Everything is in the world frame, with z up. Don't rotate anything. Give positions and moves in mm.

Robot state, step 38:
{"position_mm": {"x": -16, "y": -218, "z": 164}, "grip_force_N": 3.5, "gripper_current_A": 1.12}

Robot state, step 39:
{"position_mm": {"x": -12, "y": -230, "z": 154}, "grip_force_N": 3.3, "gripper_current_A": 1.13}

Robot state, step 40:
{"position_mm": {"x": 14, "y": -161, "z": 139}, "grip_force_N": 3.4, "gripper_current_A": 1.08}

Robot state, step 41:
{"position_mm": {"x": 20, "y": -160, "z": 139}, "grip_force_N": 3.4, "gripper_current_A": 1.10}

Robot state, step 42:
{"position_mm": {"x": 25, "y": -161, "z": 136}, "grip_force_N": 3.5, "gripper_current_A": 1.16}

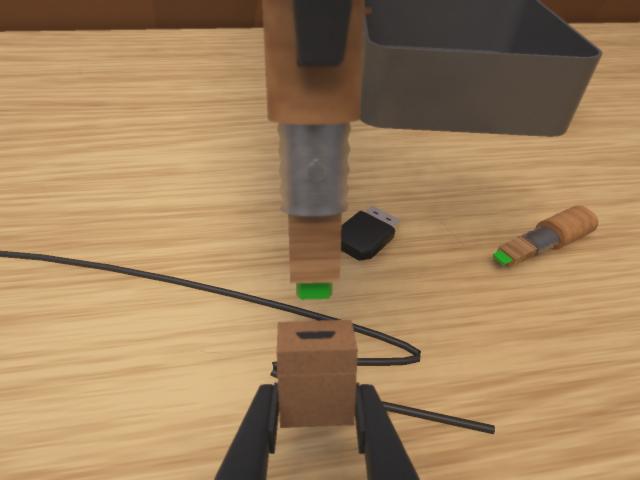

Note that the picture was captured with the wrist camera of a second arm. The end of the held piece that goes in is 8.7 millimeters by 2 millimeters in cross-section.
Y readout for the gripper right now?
-161 mm
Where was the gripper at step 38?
{"x": -16, "y": -218, "z": 164}
